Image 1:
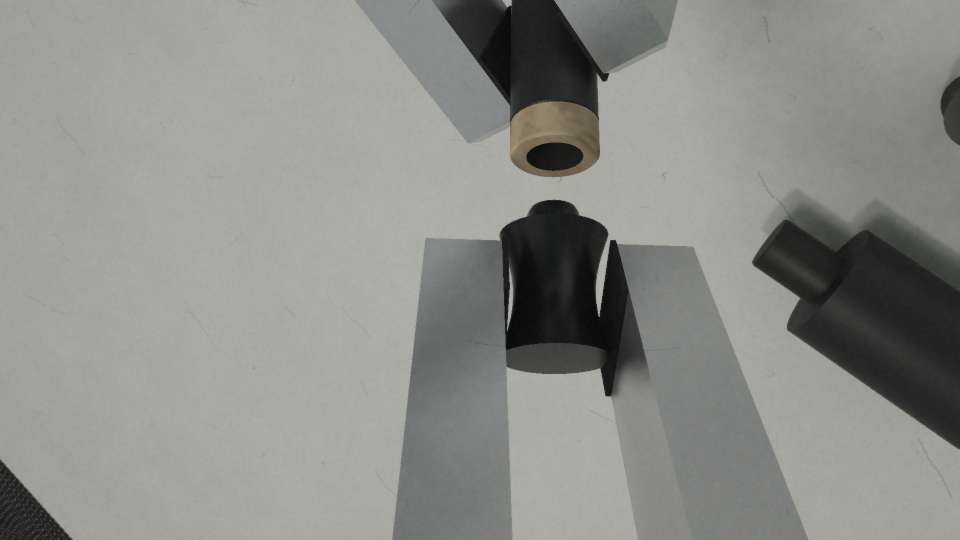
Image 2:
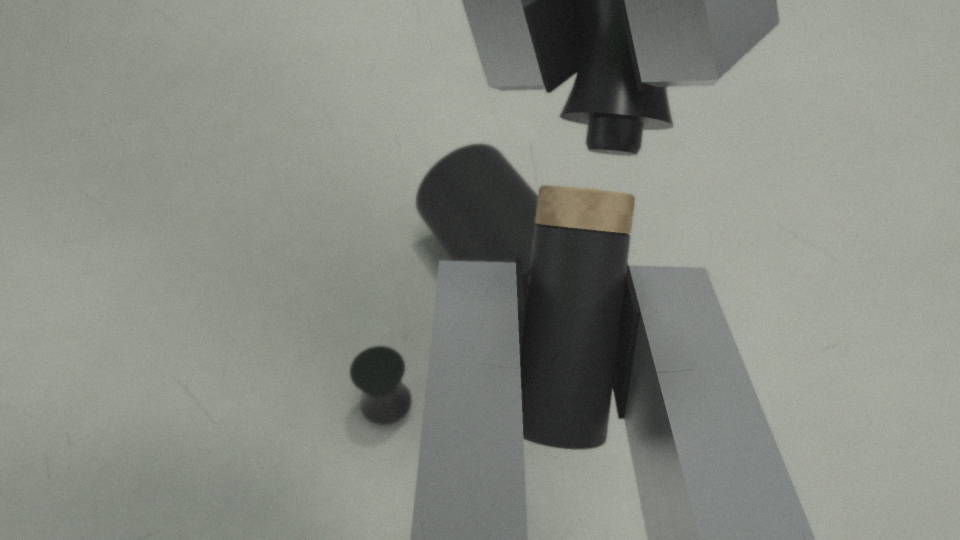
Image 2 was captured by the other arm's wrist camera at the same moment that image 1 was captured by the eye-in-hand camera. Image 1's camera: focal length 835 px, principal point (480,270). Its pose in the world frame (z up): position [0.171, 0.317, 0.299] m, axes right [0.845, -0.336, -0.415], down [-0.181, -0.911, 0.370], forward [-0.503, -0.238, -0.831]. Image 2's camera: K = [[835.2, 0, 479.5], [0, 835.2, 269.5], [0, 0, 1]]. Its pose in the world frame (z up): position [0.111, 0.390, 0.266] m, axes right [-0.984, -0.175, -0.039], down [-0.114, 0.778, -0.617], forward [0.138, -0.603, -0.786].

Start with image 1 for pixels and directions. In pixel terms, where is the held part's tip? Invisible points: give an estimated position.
(553,209)

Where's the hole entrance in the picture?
(554,157)

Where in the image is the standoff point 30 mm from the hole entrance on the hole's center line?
(556,323)

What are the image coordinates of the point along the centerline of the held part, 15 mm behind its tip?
(554,290)

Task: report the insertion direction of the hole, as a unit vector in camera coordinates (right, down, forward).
[0.02, -0.93, 0.37]

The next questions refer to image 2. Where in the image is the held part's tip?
(612,152)

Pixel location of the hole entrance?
(586,190)

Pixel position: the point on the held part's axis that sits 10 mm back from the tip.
(619,92)

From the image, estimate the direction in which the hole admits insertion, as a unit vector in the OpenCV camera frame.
[-0.11, 0.99, 0.07]

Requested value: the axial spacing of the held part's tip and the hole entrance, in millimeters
6.9

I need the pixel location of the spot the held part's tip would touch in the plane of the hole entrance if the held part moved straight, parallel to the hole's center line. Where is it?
(607,193)

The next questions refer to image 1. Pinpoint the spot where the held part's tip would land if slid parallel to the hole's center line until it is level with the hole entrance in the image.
(552,175)

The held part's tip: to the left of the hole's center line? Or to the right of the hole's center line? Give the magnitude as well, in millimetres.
0.4 mm left

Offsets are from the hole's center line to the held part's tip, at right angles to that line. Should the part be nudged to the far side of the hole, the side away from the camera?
No

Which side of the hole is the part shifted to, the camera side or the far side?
The far side, 6.5 mm.

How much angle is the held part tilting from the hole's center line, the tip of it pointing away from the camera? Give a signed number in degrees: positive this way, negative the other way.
0
